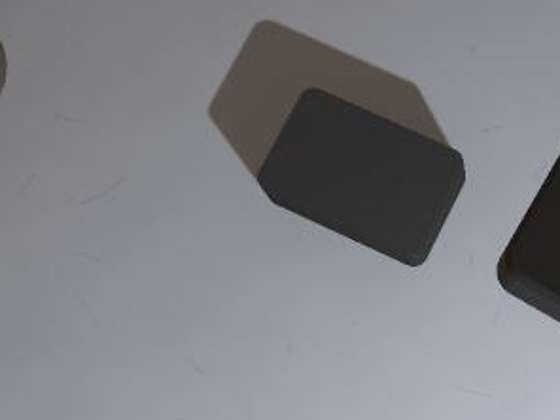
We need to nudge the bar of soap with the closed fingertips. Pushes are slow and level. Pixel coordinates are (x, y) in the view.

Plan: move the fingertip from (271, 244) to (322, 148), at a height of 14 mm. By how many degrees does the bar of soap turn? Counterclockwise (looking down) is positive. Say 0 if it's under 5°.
-34
